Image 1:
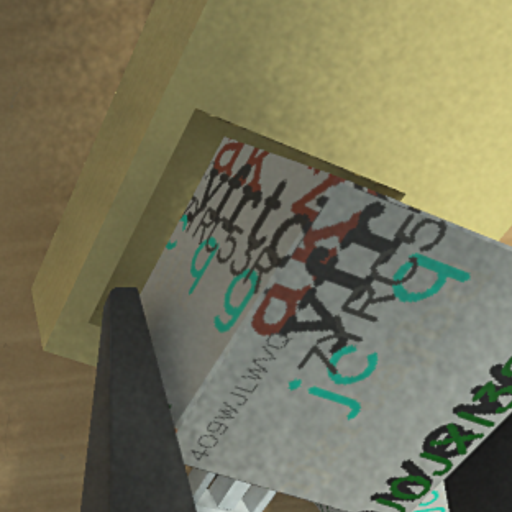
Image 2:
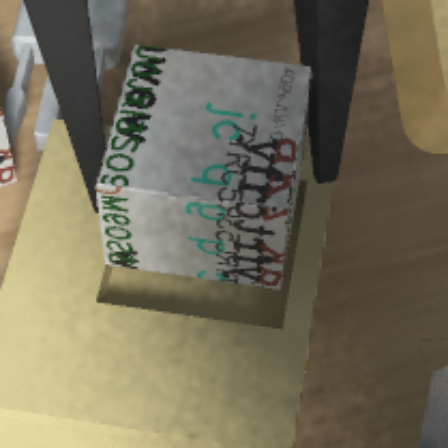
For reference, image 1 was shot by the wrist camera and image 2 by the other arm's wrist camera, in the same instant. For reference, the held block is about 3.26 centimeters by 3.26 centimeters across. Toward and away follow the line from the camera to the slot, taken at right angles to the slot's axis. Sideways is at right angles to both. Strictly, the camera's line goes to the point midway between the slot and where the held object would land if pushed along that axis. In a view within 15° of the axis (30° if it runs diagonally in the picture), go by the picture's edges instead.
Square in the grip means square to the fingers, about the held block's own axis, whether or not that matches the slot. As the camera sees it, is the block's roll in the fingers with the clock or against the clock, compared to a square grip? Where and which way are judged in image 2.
with the clock
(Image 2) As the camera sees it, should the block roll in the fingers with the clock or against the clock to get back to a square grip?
against the clock
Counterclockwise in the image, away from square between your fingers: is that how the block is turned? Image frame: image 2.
No
